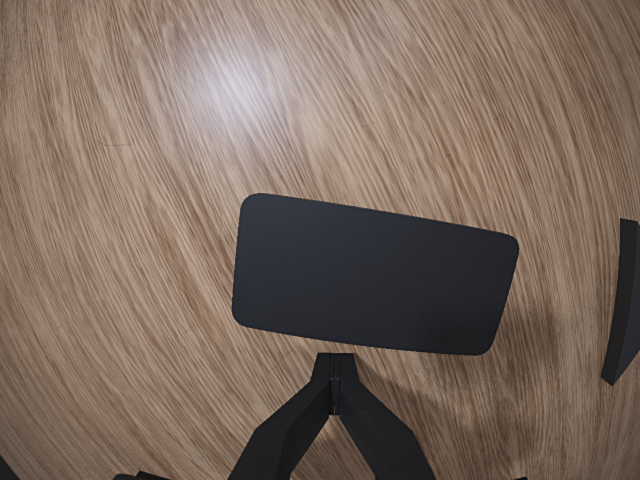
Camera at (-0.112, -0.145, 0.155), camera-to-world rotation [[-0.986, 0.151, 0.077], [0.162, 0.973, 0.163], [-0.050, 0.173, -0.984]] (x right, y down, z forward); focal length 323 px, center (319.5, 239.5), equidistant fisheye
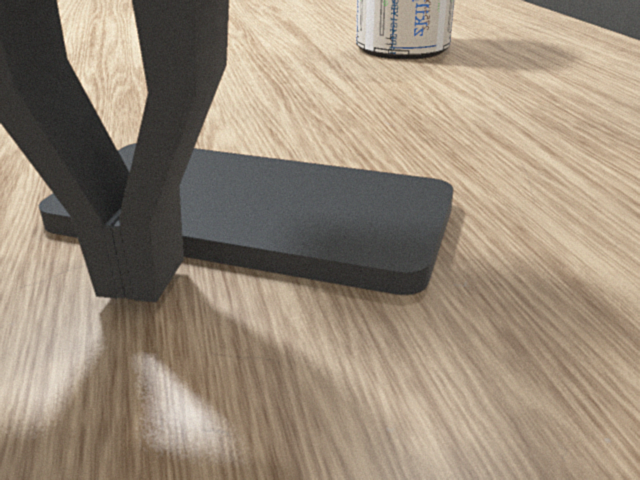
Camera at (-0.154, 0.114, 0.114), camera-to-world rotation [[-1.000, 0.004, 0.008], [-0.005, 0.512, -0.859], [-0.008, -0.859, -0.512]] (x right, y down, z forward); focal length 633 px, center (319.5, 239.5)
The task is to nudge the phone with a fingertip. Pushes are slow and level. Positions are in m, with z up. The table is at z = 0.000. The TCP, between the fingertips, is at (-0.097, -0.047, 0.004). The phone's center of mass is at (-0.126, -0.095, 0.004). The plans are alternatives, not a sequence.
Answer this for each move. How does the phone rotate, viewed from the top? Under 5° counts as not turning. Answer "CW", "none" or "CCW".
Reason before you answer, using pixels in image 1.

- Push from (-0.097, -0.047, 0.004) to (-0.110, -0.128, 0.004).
Center of mass: (379, 281)
Path: (335, 370) to (336, 220)
Looking along the push, its line passes 0.021 m left of the center of mass.
Pushing on the left turns it clockwise.
Answer: CW

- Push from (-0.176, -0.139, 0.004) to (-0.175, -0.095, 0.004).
Center of mass: (379, 281)
Path: (466, 178) to (472, 265)
Looking along the push, its line passes 0.049 m left of the center of mass.
Pushing on the left turns it clockwise.
Answer: CW

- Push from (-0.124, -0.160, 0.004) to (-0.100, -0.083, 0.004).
Center of mass: (379, 281)
Path: (355, 149) to (329, 311)
Looking along the push, its line passes 0.022 m right of the center of mass.
Pushing on the right turns it counterclockwise.
Answer: CCW

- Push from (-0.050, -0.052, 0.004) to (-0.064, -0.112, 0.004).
Center of mass: (379, 281)
Path: (251, 370) to (250, 267)
Looking along the push, its line passes 0.064 m left of the center of mass.
Pushing on the left turns it clockwise.
Answer: CW

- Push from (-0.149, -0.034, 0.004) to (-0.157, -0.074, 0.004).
Center of mass: (379, 281)
Path: (429, 375) to (440, 309)
Looking along the push, its line passes 0.034 m right of the center of mass.
Pushing on the right turns it counterclockwise.
Answer: CCW

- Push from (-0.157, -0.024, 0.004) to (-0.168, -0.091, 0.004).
Center of mass: (379, 281)
Path: (442, 386) to (458, 274)
Looking along the push, its line passes 0.042 m right of the center of mass.
Pushing on the right turns it counterclockwise.
Answer: CCW
